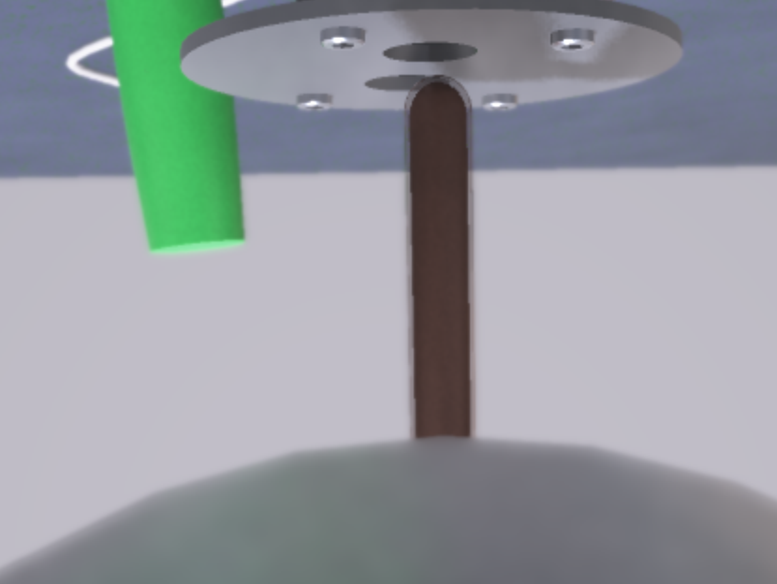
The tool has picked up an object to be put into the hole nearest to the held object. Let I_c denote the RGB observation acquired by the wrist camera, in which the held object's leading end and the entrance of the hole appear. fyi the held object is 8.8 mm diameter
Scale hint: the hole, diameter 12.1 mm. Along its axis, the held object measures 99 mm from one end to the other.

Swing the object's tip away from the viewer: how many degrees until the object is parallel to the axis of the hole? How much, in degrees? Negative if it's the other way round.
0
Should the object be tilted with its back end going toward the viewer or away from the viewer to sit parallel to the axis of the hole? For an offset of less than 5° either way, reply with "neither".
neither
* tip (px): [437, 76]
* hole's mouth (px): [430, 52]
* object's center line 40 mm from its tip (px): [442, 389]
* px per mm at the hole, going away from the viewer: 1.6
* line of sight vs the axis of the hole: 79°
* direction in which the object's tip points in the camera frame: [-0.02, -0.99, -0.15]
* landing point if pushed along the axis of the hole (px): [437, 54]
